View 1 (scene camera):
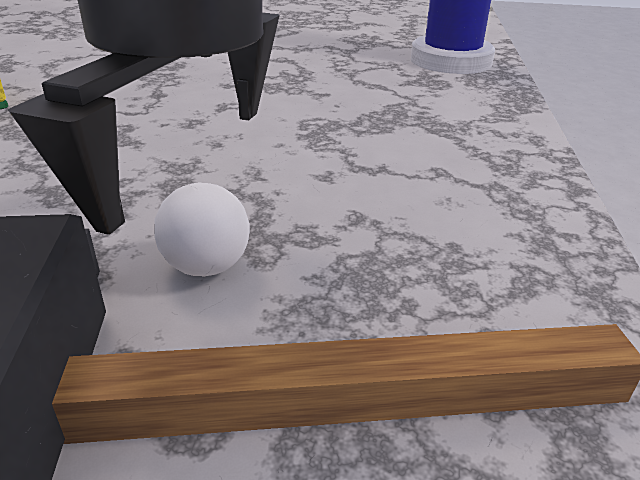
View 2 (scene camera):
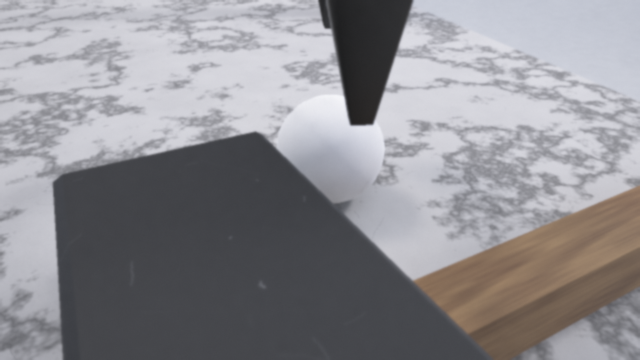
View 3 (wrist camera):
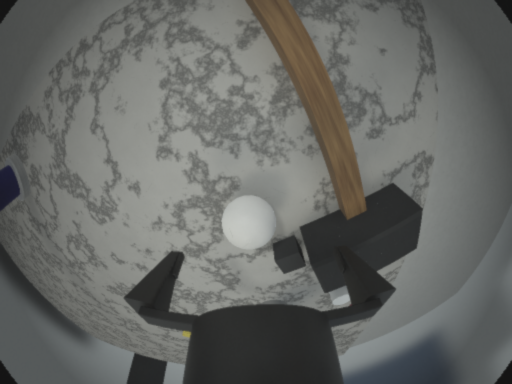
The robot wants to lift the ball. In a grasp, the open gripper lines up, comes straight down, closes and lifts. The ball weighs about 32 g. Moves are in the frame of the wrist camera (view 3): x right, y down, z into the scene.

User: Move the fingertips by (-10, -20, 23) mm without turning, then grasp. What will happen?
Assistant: It slips out of the fingers as they lift.

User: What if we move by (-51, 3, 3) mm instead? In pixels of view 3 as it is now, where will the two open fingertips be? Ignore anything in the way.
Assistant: (131, 250) and (262, 255)

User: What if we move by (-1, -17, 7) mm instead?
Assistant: (184, 229) and (330, 224)

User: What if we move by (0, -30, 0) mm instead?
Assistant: (181, 213) and (335, 208)

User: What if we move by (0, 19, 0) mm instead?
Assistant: (186, 277) and (330, 273)
